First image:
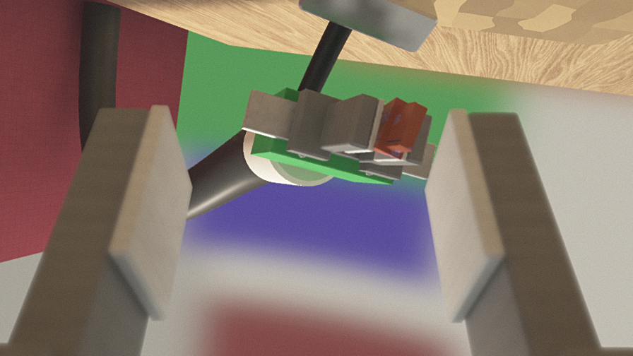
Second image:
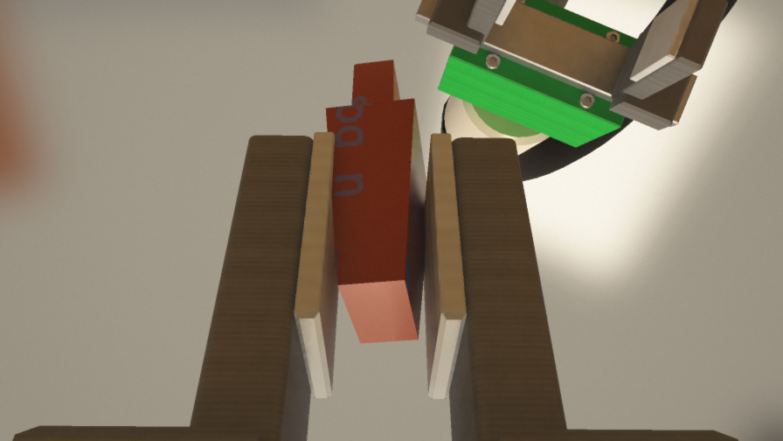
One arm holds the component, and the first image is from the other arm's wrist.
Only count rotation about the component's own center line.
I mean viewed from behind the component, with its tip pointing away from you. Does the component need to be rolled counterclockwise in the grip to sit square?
no
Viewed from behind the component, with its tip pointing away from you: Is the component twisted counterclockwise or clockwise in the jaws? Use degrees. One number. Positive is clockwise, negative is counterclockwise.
-9
